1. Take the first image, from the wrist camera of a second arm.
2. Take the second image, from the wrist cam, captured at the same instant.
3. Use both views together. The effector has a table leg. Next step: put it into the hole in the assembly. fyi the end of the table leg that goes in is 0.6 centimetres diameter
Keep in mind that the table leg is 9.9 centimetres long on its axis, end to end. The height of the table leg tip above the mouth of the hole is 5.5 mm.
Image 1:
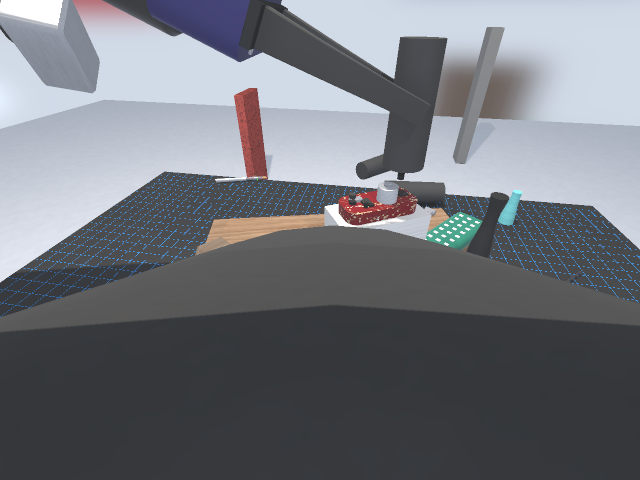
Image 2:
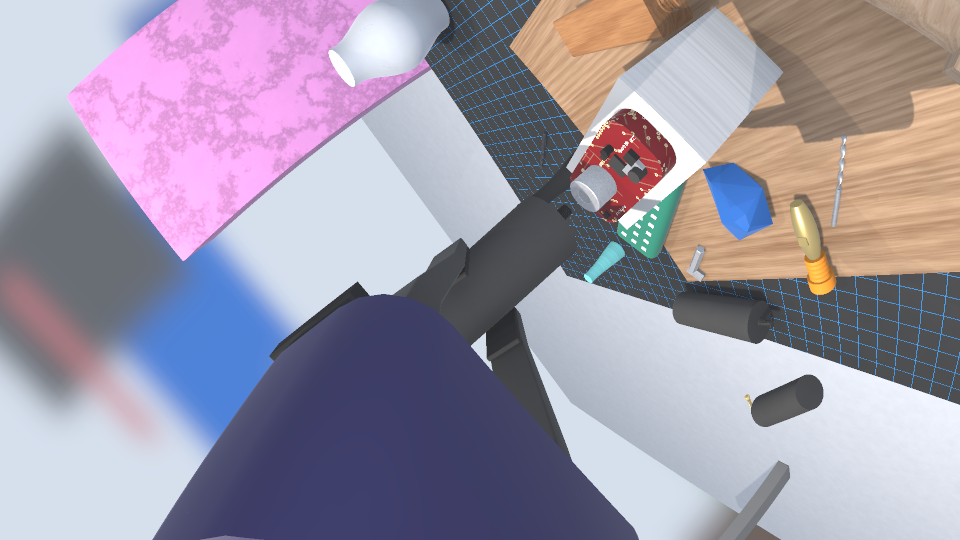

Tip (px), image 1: (400, 178)
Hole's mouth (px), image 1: (388, 185)
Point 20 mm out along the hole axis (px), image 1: (391, 163)
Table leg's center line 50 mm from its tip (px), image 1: (410, 116)
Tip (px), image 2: (567, 209)
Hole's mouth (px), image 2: (584, 197)
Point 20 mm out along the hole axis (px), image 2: (554, 224)
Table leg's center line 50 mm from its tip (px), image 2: (490, 279)
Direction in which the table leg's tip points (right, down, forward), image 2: [0.73, -0.65, 0.22]
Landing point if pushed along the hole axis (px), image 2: (575, 202)
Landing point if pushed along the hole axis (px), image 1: (399, 184)
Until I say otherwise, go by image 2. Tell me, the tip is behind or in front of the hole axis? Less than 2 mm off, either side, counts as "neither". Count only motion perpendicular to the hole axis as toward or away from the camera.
Behind
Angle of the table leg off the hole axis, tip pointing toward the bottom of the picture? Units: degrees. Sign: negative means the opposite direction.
0
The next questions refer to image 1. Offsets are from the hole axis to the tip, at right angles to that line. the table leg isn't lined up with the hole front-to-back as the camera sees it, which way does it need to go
forward, toward the camera
